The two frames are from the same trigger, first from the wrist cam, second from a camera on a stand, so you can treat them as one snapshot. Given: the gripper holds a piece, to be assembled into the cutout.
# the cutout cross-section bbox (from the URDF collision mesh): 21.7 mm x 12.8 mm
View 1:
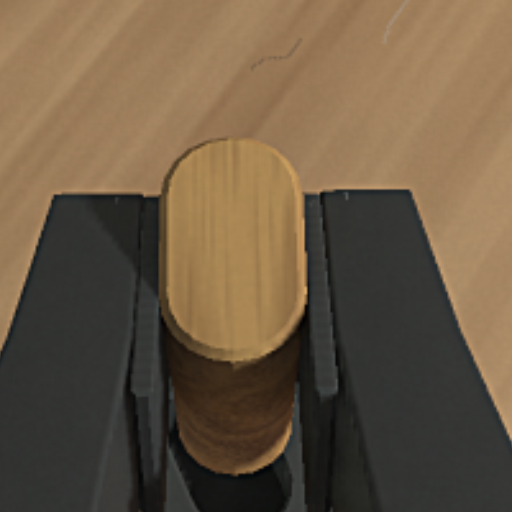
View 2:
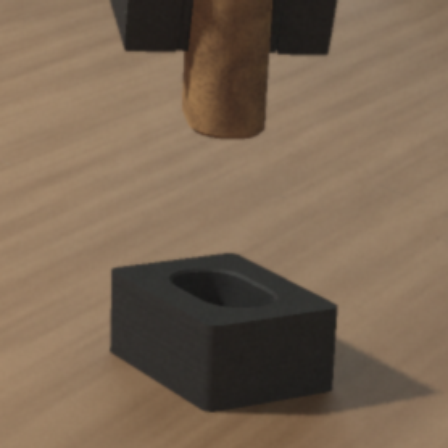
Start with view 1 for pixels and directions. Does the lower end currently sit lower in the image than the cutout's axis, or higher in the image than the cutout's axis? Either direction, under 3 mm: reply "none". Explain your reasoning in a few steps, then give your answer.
Lower end at (234, 382), cutout at (225, 452)
Gap along the axis ≈ 28.2 mm
Pushed straight in, it lands at (235, 447)
Its miss has a component of 4.9 px up in the image
Scale that way ≈ 7.48 px/mm
Offset = 4.9 / 7.48 = 0.7 mm
Final answer: none
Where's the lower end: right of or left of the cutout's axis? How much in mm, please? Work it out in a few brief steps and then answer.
Lower end at (234, 382), cutout at (225, 452)
Gap along the axis ≈ 28.2 mm
Pushed straight in, it lands at (235, 447)
Its miss has a component of 9.6 px right
Scale that way ≈ 7.67 px/mm
Offset = 9.6 / 7.67 = 1.3 mm
Final answer: Right, 1.3 mm
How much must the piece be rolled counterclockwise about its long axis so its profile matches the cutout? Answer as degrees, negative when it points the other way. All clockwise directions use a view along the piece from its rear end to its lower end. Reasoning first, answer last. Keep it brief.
Across its lower end, its midline runs from (184, 383) to (283, 381)
Matched to the cutout, that would run from (188, 401) to (279, 363)
So it's rolled about 23° clockwise
Final answer: 23
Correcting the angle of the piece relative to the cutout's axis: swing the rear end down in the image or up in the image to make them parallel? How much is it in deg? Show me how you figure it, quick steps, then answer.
Lower end at (234, 382)
30 mm back along its center line: (232, 264)
If it were straight, that would be at (232, 279)
The difference has a component of 14.8 px up in the image
At about 10.58 px/mm, that's 14.8 / 10.58 = 1.4 mm
Its rear end leans asin(1.4 / 30) = 3° that way, so its lower end points down in the image
Final answer: Down, 3°
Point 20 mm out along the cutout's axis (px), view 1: (223, 409)
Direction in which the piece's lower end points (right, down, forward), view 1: [0.02, 0.40, 0.92]
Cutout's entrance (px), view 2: (222, 287)
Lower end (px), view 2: (222, 122)
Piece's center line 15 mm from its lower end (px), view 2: (227, 30)
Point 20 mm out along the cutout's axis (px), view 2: (227, 171)
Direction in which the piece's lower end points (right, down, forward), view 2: [-0.07, 0.90, 0.43]
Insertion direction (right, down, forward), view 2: [-0.06, 0.92, 0.38]
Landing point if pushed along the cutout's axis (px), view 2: (216, 288)
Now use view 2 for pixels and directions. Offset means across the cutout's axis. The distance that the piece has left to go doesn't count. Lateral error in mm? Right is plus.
-1.1 mm
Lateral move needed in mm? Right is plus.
1.1 mm
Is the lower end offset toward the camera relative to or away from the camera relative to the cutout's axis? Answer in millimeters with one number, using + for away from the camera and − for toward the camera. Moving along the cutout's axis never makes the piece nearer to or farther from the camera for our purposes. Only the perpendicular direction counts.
-0.8
